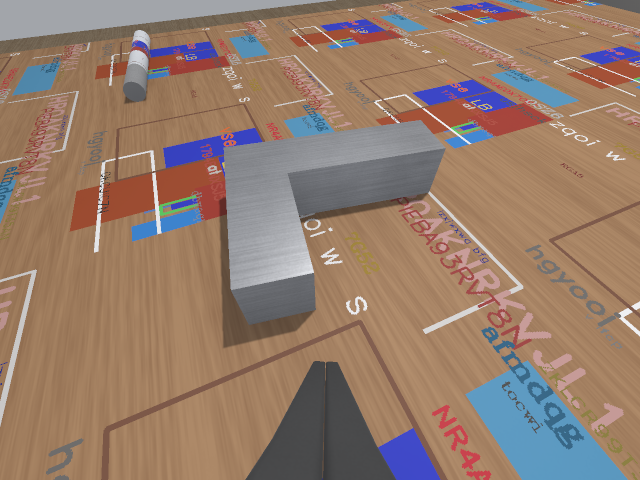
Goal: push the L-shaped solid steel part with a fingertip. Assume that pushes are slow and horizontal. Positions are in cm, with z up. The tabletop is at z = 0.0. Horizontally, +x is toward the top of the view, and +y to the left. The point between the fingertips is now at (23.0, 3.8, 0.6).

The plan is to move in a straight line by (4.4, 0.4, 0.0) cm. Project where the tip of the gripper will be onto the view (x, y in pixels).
(316, 270)

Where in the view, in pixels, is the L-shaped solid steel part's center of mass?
(314, 192)

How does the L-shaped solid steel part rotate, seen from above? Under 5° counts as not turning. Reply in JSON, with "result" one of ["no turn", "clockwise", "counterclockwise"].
{"result": "no turn"}
